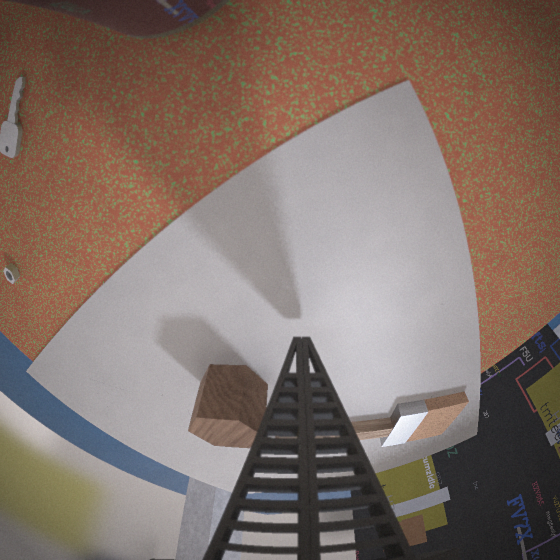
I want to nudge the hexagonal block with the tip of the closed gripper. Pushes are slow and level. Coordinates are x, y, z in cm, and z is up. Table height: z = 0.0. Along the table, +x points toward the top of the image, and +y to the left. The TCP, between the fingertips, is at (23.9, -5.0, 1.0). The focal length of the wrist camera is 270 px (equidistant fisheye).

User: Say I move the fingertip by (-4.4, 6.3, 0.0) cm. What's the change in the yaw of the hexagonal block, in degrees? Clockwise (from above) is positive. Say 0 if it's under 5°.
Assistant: -30
